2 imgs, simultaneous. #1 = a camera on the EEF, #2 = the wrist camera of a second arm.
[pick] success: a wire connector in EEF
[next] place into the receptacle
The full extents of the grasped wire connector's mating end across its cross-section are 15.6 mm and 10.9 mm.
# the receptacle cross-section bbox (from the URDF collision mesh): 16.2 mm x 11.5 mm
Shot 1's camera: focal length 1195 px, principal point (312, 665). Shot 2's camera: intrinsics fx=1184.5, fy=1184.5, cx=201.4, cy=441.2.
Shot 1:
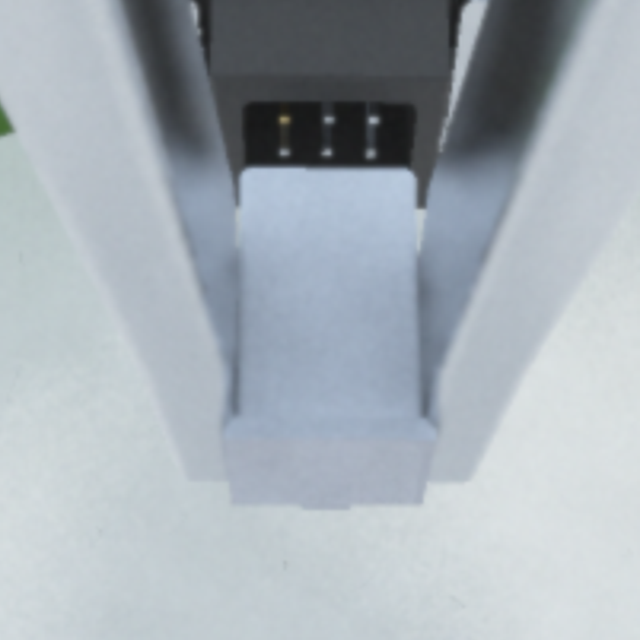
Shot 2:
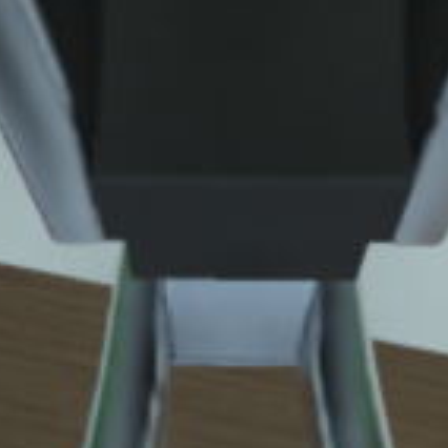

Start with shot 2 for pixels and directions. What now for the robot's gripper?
It's lined up and straight, so guide it straight in.
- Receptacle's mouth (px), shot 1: (328, 149)
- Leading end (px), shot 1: (326, 209)
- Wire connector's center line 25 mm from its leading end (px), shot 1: (328, 442)
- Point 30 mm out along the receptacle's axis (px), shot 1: (330, 421)
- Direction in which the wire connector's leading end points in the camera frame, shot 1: [0.00, -0.94, 0.34]
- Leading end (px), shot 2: (240, 231)
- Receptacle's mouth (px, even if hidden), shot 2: (244, 200)
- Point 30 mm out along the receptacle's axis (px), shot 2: (237, 307)
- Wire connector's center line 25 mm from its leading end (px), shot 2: (235, 313)
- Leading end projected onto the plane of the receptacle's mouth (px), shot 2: (242, 200)
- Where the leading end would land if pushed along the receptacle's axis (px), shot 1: (326, 148)
